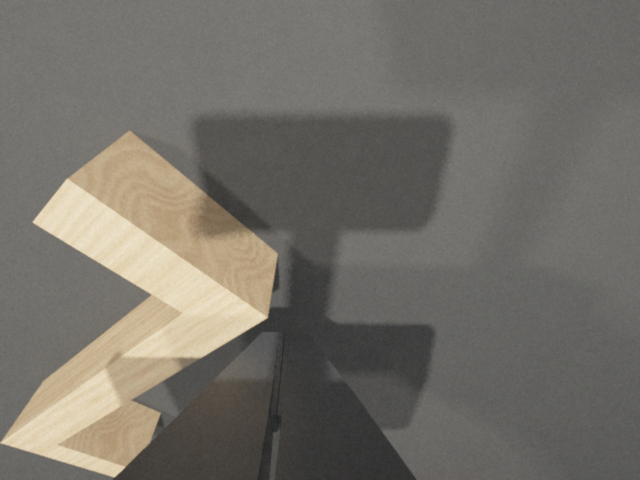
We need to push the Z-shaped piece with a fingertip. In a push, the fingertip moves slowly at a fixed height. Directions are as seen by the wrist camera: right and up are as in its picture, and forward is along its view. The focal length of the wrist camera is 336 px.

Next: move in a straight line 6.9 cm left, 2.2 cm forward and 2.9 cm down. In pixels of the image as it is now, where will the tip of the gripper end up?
[113, 396]

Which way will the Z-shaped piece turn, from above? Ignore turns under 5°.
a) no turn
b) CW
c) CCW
a
